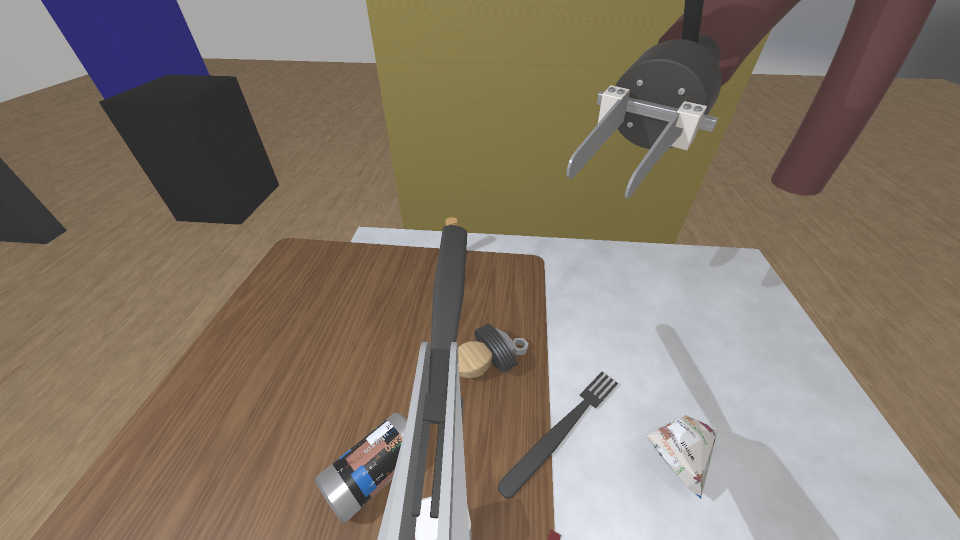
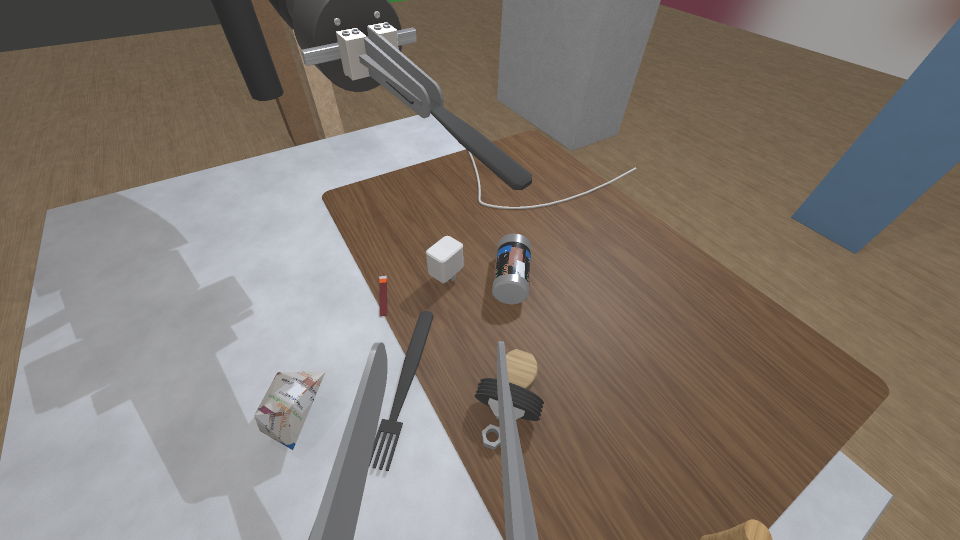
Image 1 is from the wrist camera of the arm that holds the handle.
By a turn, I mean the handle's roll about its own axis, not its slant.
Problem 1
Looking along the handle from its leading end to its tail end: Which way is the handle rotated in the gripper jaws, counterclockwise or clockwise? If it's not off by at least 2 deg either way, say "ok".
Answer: Counterclockwise
